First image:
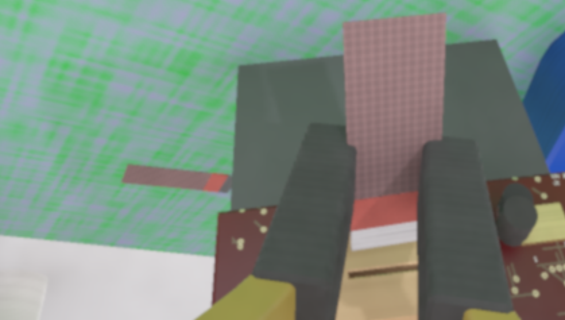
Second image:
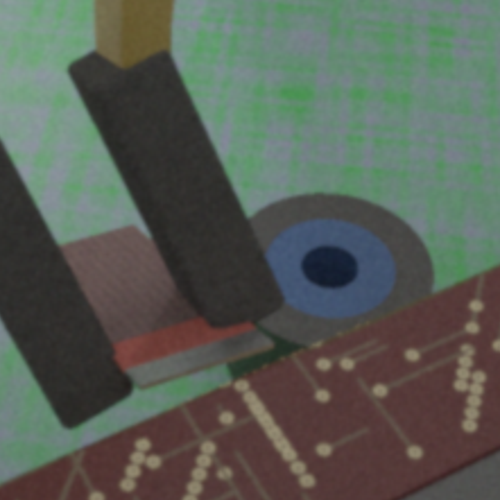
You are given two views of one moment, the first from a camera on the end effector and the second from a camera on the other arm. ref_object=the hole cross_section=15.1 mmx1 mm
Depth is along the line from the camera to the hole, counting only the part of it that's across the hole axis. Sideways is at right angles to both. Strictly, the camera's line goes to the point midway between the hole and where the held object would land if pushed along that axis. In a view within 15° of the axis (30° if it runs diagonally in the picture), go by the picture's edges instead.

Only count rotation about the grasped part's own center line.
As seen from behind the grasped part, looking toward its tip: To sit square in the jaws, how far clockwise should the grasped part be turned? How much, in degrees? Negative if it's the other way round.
+17
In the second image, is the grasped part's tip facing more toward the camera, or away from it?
Toward
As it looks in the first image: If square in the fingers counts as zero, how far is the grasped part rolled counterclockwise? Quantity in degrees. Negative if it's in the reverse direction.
+17
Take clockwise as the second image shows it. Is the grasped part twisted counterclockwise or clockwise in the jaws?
Clockwise
